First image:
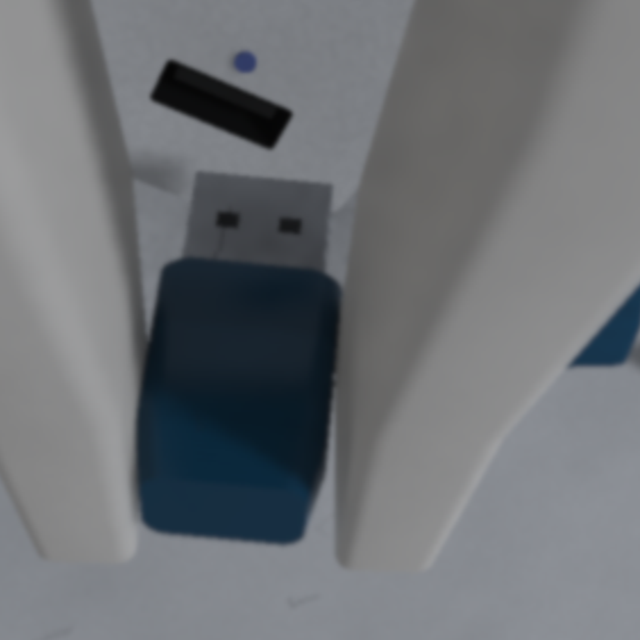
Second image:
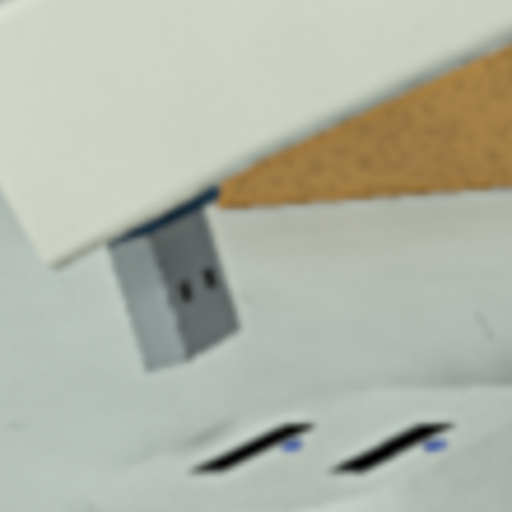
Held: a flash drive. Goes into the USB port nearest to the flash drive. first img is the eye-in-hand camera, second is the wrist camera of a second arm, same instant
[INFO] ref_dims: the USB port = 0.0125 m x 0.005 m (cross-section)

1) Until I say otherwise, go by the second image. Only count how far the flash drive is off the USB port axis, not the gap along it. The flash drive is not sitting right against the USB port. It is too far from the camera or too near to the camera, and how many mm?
Too near to the camera, by 3.5 mm.
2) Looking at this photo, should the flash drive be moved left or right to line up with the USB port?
It should be moved right.
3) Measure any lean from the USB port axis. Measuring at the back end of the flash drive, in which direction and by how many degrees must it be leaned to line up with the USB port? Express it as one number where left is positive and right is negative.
-2°
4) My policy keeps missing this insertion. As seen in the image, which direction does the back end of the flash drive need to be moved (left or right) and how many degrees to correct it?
Right, 2 degrees
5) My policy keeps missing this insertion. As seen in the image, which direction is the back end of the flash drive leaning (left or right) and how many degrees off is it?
Left, 2 degrees
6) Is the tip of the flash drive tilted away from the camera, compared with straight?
No
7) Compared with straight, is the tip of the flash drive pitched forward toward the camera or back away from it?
The tip is pitched forward toward the camera.
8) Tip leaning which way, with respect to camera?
Toward the camera.
